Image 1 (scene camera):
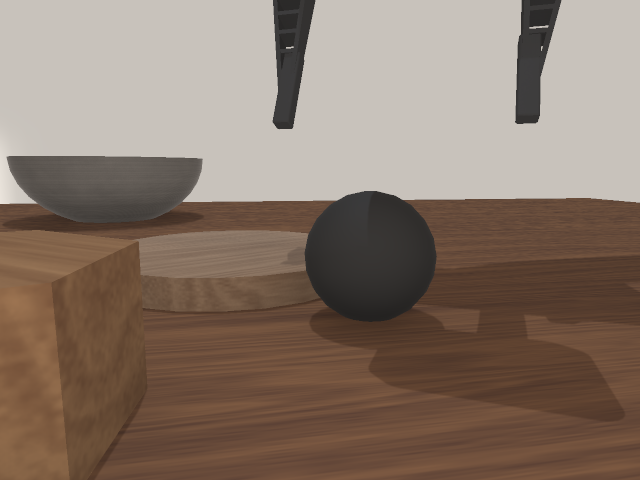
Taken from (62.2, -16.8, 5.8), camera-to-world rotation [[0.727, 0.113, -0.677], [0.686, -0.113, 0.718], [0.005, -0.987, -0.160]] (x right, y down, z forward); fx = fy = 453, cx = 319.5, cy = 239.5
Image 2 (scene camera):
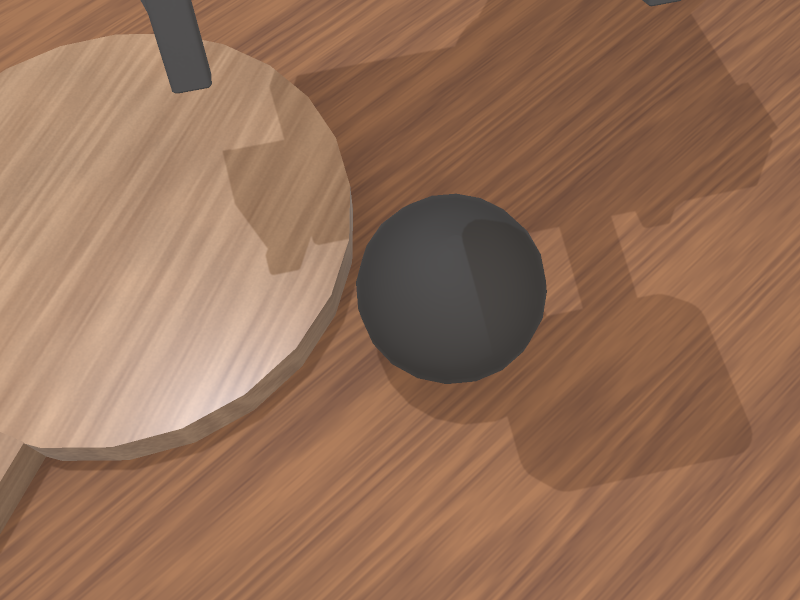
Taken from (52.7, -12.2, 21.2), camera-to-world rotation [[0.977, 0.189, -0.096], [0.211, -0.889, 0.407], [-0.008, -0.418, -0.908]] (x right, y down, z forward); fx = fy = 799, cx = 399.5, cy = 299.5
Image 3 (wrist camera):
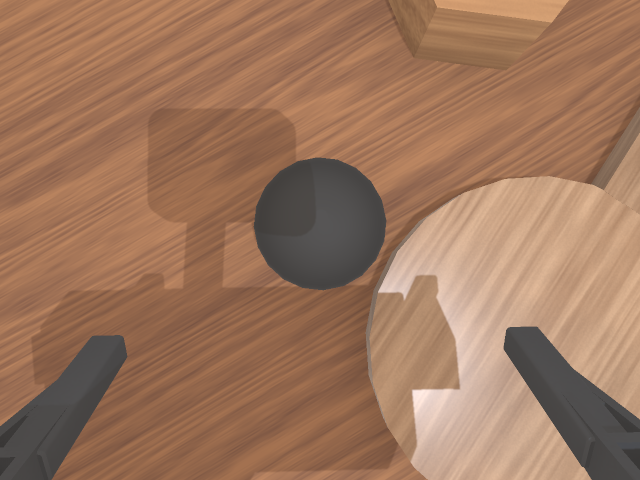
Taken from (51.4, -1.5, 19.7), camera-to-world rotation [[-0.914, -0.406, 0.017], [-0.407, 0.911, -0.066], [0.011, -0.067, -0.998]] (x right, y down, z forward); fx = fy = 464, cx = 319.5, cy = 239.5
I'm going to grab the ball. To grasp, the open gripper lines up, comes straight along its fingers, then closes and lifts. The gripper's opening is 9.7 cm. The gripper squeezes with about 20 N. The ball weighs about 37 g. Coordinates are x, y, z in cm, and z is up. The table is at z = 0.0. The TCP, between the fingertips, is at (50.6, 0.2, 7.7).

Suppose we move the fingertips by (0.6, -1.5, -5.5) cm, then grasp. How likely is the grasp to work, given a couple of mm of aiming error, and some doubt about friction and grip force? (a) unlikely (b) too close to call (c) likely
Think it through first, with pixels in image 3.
Open fingertips: (188, 278) and (444, 273)
Their height above the table: 2.1 cm
Way in: clear.
The fingers overlap it by 1.2 cm from their tips.
They only catch its edge, so the first finger pushes it aside.
Answer: a
